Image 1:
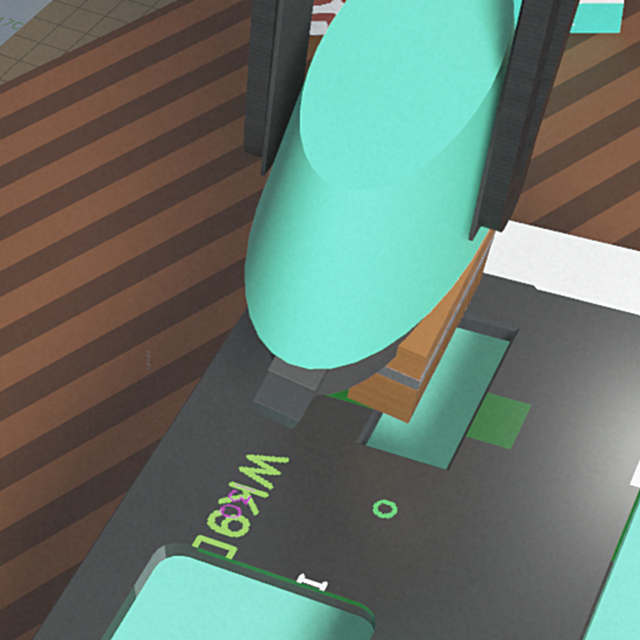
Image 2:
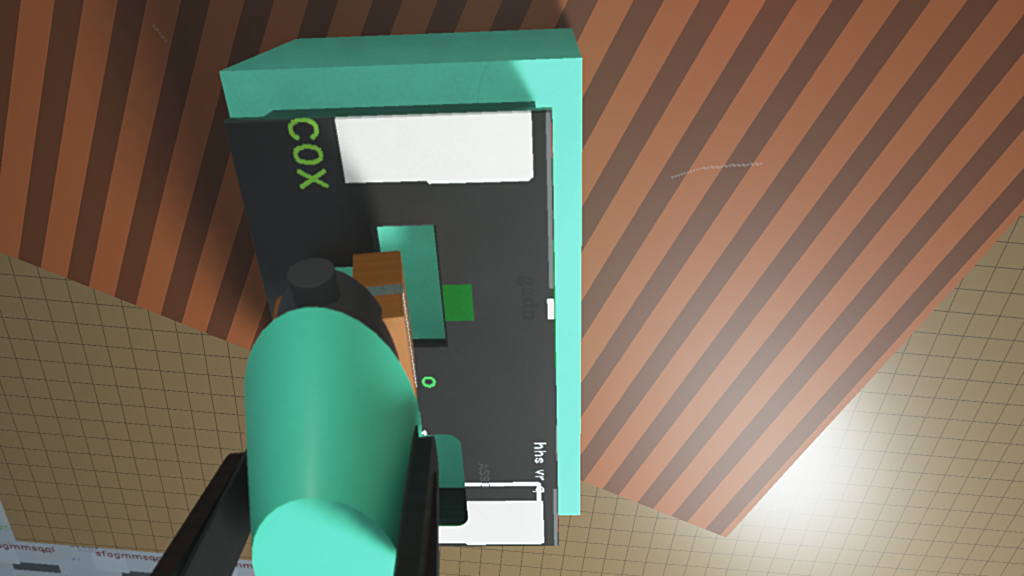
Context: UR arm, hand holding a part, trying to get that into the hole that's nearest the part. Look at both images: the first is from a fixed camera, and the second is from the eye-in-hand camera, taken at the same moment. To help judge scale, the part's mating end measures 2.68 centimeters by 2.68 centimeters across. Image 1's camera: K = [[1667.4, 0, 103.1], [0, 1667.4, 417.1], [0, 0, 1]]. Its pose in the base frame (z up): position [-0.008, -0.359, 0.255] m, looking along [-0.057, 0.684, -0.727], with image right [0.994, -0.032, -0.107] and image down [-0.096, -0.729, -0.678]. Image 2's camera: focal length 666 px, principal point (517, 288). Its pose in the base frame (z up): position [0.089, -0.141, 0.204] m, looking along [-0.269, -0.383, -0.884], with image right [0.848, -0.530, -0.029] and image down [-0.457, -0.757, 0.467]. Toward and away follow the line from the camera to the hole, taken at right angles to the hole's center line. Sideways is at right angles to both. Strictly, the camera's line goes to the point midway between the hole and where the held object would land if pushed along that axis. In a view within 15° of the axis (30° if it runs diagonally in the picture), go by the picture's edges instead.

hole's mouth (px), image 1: (385, 368)
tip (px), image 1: (360, 319)
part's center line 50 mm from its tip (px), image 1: (397, 115)
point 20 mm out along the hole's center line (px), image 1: (387, 270)
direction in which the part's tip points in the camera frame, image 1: [0.05, 0.45, 0.89]
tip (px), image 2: (344, 303)
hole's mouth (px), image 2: (373, 289)
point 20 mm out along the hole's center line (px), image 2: (351, 336)
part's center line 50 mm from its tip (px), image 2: (334, 507)
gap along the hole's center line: 7.7 mm
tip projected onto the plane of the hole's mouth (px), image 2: (353, 286)
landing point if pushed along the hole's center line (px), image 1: (360, 356)

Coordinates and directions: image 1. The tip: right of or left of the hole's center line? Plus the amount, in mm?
left, 3.8 mm

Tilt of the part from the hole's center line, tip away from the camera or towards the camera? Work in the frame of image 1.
away

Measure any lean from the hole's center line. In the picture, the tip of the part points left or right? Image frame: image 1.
left

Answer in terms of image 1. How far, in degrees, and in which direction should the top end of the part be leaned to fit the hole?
5° to the left

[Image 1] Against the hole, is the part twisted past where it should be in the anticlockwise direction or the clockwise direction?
clockwise

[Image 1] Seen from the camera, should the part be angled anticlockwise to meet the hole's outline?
Yes

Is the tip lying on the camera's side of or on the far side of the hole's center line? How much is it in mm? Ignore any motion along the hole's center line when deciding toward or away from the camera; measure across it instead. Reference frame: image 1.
far side, 2.5 mm

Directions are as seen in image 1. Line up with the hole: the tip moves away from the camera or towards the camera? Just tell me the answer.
towards

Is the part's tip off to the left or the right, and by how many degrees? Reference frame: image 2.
The left, 16°

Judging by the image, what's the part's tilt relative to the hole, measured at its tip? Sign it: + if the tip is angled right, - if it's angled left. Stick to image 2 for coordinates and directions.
-16°
